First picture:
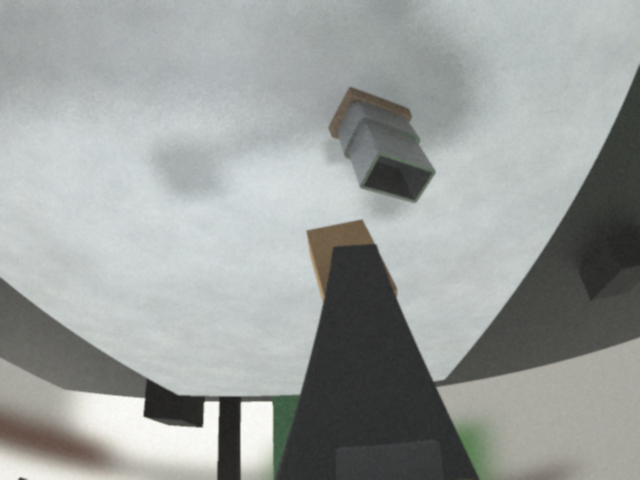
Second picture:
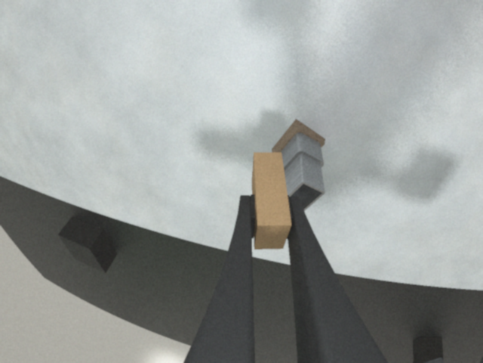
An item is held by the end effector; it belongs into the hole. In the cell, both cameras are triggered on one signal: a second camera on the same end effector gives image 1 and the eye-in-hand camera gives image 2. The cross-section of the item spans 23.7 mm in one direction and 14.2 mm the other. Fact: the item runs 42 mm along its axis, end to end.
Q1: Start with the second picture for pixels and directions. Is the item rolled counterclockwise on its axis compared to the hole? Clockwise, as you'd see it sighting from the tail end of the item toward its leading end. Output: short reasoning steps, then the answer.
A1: Across its leading end, its midline runs from (252, 167) to (278, 167)
Matched to the hole, that would run from (254, 163) to (276, 171)
So it's rolled about 26° counterclockwise
Answer: Yes

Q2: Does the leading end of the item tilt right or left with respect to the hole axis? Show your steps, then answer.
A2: Leading end at (265, 167)
30 mm back along its center line: (269, 215)
If it were straight, that would be at (262, 212)
The difference has a component of 6.5 px right
At about 2.14 px/mm, that's 6.5 / 2.14 = 3.0 mm
Its tail end leans asin(3.0 / 30) = 6° that way, so its leading end points left
Answer: Left

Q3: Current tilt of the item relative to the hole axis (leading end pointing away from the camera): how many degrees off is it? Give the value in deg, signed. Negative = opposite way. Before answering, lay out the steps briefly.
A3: Leading end at (265, 167)
30 mm back along its center line: (269, 215)
If it were straight, that would be at (262, 212)
The difference has a component of 4.1 px away from the camera
At about 1.3 px/mm, that's 4.1 / 1.3 = 3.2 mm
Its tail end leans asin(3.2 / 30) = 6° that way, so its leading end points towards the camera
Answer: -6

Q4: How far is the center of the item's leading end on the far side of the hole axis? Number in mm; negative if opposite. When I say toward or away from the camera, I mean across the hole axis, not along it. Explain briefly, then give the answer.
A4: The second picture: leading end at (265, 167), hole at (301, 199)
The first picture: leading end at (335, 238), hole at (398, 179)
Let g be the gap along the axis, d the offset away from the second picture's camera, and s the offset to the right in the second picture
s ≈ -20.3 mm
In the second picture it looks -18.0 mm out along the axis: 0.76 g + 0.64 d + 0.05 s = -18.0
In the first picture it looks -34.0 mm across the axis (right is positive): 0.96 d + 0.26 s = -34.0
Solving: g = 2.8 mm, d = -29.9 mm
Answer: -29.9
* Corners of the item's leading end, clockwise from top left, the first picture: (305, 230), (362, 218), (363, 245), (310, 256)
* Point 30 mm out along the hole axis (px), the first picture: (422, 231)
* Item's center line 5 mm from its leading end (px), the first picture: (338, 245)
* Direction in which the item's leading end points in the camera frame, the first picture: [-0.20, -0.59, 0.78]
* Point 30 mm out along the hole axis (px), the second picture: (302, 241)
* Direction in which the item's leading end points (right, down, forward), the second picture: [-0.02, -0.78, 0.63]
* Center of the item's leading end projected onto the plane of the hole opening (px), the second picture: (265, 164)
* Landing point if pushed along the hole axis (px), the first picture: (334, 233)
